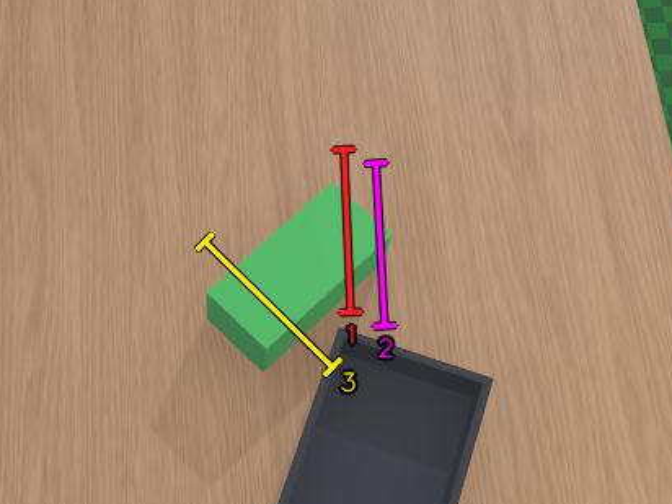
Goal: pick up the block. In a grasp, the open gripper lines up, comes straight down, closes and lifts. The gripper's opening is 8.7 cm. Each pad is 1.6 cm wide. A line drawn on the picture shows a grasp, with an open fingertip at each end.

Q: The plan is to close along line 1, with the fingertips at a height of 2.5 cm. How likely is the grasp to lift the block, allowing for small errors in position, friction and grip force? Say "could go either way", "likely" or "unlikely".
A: unlikely
